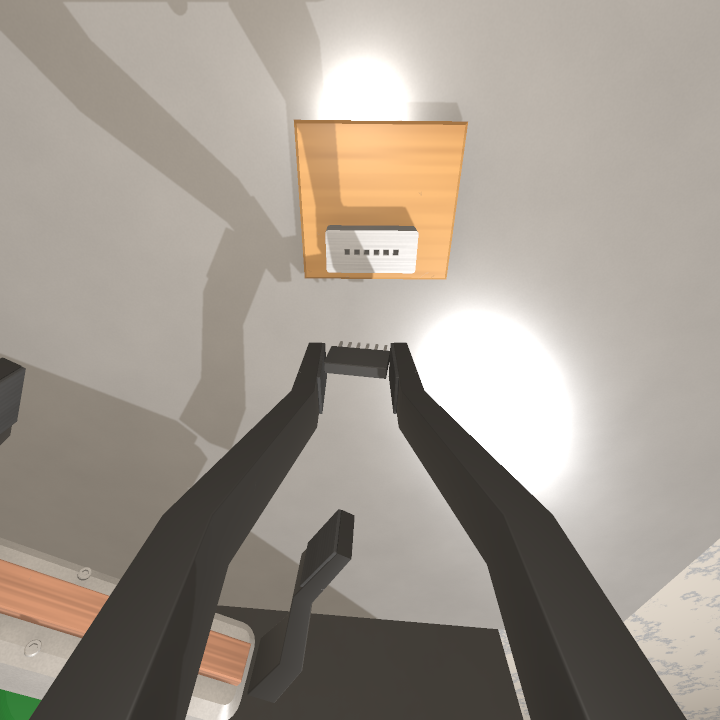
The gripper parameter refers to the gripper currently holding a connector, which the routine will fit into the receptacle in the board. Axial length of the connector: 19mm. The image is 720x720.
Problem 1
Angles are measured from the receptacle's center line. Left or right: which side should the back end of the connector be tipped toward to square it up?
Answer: Right

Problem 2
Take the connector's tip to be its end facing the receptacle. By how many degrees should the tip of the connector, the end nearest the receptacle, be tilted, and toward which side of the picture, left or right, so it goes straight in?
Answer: 10° to the left

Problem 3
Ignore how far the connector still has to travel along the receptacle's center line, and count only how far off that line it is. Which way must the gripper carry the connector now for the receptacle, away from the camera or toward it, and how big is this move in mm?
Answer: Toward the camera, 33.5 mm.

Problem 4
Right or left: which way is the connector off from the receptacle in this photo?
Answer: It's off to the left.

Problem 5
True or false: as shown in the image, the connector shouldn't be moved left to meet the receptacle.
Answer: True
